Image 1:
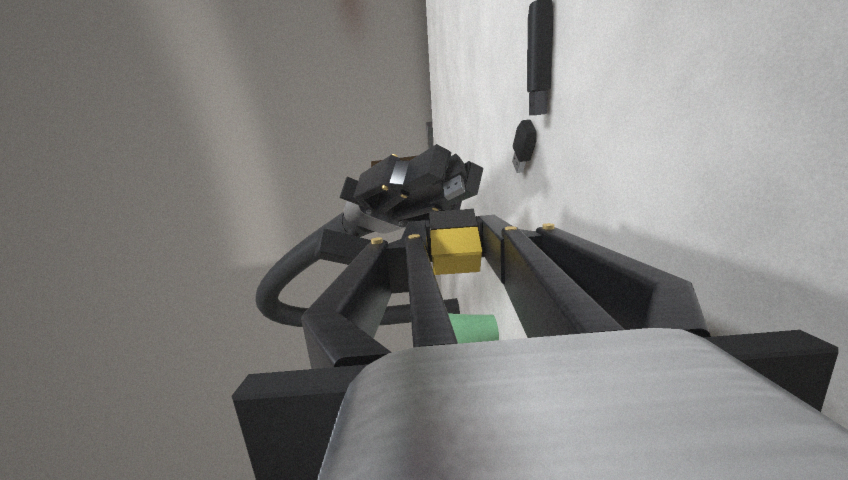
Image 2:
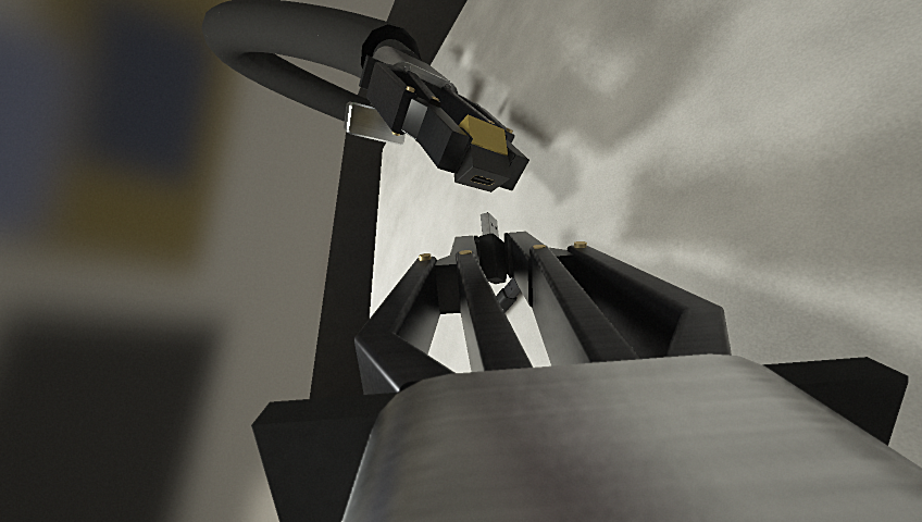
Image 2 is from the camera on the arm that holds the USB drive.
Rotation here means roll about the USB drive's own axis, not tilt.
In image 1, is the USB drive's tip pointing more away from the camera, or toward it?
Toward
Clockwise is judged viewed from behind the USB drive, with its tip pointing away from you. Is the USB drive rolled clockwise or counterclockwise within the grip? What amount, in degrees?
Counterclockwise, 26°
